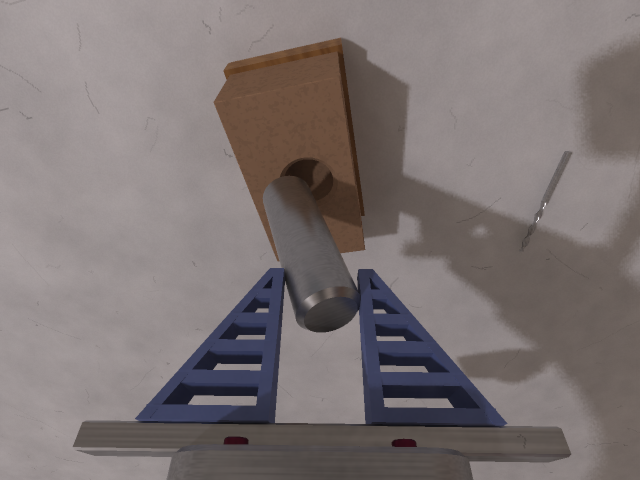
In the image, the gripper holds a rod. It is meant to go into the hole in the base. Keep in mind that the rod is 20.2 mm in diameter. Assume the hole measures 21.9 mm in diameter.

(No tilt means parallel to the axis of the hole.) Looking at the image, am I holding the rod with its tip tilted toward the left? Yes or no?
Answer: Yes
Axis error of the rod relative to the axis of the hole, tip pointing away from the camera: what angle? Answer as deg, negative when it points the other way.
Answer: 3
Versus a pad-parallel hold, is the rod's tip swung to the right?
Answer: no
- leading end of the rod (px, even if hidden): (286, 194)
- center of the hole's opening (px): (308, 183)
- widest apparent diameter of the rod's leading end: 38 px
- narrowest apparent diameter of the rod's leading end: 32 px
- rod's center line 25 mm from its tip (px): (299, 231)
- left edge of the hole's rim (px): (283, 181)
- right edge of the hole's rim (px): (333, 186)
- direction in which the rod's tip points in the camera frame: [-0.27, -0.66, 0.71]
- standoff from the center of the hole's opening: 9.5 mm
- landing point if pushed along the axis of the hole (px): (287, 182)
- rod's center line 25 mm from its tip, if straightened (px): (280, 233)
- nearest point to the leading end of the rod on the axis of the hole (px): (307, 196)
